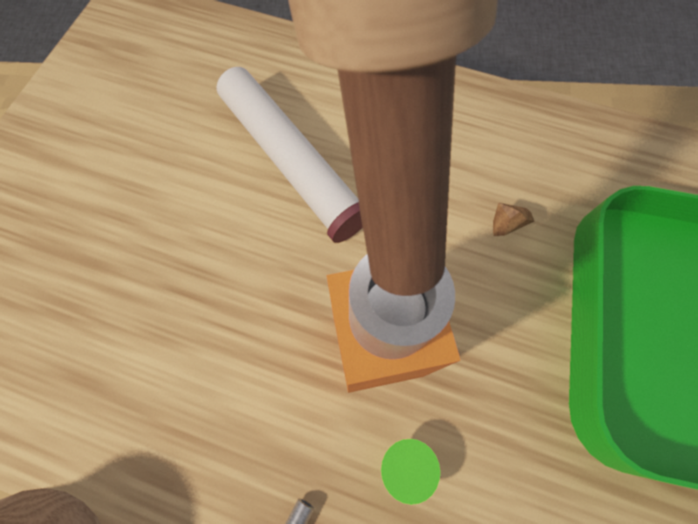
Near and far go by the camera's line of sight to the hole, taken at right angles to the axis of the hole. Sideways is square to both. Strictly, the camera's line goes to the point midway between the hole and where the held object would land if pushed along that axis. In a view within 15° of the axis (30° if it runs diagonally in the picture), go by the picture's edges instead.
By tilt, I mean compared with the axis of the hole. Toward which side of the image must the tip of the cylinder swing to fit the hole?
Left

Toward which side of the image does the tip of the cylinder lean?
Right

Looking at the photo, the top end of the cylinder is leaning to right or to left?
left

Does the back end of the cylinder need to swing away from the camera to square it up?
No

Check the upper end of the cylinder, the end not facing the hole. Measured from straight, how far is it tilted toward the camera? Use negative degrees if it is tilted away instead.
-16°

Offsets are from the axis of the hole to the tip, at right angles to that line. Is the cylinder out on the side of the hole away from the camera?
Yes

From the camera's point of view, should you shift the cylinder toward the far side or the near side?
The near side

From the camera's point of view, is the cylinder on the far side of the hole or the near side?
The far side

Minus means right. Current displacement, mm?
2 mm

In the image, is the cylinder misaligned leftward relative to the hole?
Yes

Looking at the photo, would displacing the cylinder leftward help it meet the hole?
No
